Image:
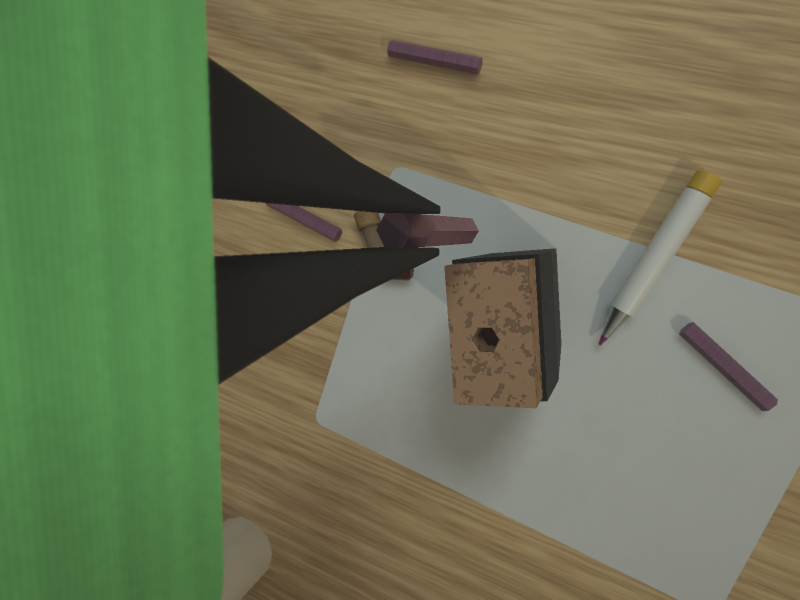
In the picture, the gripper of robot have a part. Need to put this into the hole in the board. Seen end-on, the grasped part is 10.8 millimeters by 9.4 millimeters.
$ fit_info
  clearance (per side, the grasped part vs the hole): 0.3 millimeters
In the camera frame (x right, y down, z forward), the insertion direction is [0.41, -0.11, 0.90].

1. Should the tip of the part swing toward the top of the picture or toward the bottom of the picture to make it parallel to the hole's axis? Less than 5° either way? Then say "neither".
neither
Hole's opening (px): (485, 340)
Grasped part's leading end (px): (465, 230)
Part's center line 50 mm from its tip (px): (413, 230)
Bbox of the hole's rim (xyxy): [472, 328, 498, 352]
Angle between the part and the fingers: 0°
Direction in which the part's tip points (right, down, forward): [0.41, -0.12, 0.90]
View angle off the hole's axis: 19°
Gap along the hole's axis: 14.2 mm
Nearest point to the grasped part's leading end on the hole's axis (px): (475, 346)
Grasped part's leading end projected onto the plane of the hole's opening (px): (475, 231)
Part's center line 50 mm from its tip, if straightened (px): (413, 229)
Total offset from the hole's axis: 44.8 mm
